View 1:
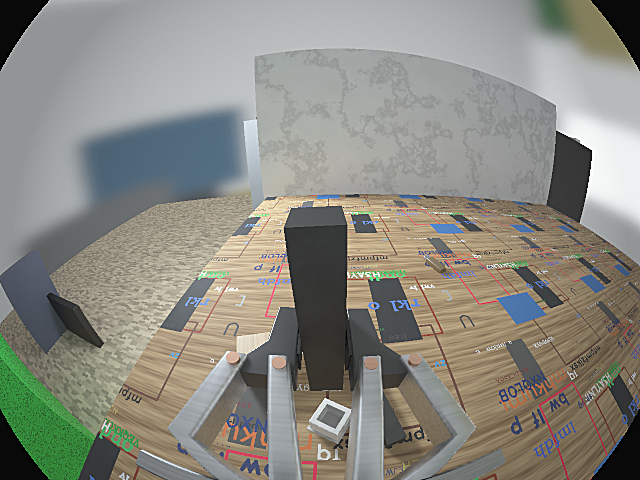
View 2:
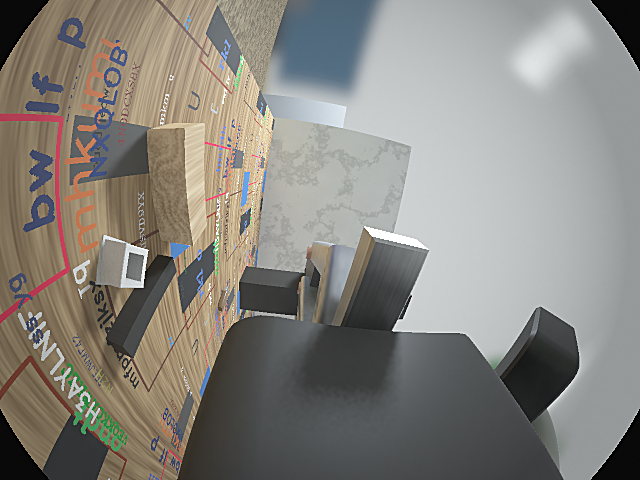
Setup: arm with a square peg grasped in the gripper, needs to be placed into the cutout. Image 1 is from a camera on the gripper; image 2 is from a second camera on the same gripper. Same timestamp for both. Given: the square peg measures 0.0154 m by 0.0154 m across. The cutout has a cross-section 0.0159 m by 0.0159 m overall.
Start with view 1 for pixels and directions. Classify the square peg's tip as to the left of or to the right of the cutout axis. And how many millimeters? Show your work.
Tip at (326, 377), cutout at (331, 416)
Gap along the axis ≈ 67.3 mm
Pushed straight in, it lands at (327, 418)
Its miss has a component of 3.2 px to the left
Scale that way ≈ 1.39 px/mm
Offset = 3.2 / 1.39 = 2.3 mm
Answer: left, 2.3 mm
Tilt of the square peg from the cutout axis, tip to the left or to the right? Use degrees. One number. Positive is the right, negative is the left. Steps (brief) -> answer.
Tip at (326, 377)
50 mm back along its center line: (321, 306)
If it were straight, that would be at (323, 306)
The difference has a component of 1.9 px to the left
At about 2.9 px/mm, that's 1.9 / 2.9 = 0.7 mm
Its back end leans asin(0.7 / 50) = 1° that way, so its tip points to the right
Answer: 1
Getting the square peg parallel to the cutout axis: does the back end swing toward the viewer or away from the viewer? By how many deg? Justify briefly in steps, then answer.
If it were straight, the square peg would be seen about 29° from end-on
It's seen about 29° from end-on
Its back end leans 29 - 29 = 0°
Answer: 0 degrees
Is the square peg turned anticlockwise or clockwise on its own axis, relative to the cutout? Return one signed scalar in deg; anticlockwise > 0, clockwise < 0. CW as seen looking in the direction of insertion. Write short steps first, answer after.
Across its tip, its midline runs from (310, 377) to (341, 376)
Matched to the cutout, that would run from (313, 371) to (340, 383)
So it's rolled about 31° anticlockwise
Answer: 31
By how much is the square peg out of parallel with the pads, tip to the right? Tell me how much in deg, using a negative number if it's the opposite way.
5
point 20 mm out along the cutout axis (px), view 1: (331, 406)
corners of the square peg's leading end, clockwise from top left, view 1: (311, 365), (340, 364), (342, 389), (310, 390)
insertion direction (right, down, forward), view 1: [0.04, 0.90, 0.43]
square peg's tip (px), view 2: (242, 287)
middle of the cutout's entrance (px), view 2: (135, 267)
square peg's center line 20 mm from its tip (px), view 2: (283, 292)
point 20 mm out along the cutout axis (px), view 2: (162, 273)
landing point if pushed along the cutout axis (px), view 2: (132, 265)
